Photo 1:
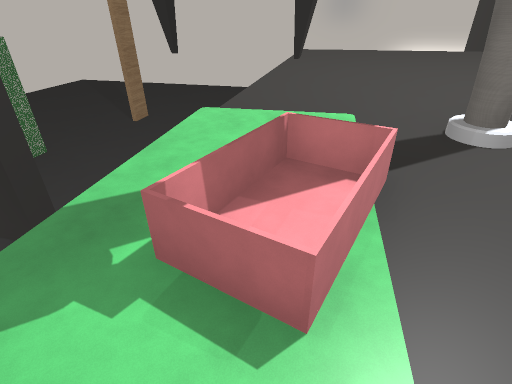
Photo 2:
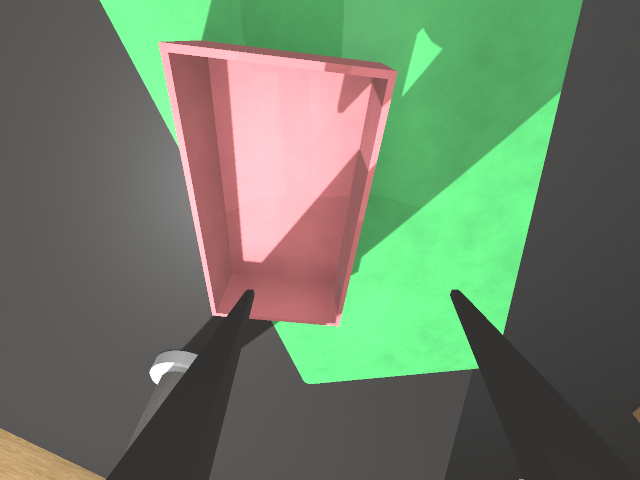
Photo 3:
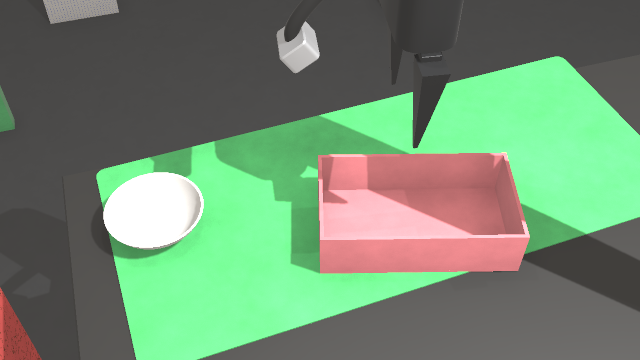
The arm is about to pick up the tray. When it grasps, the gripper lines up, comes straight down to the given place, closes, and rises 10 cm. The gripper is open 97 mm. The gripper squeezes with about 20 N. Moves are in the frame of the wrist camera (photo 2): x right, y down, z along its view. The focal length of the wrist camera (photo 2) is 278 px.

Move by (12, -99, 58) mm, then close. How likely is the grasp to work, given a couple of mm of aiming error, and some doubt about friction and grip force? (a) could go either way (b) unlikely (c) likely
c

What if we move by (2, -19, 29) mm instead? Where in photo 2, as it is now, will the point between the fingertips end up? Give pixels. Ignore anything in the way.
(348, 250)

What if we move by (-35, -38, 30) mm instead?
(287, 219)

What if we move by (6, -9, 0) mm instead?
(364, 274)

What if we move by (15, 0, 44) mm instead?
(366, 279)
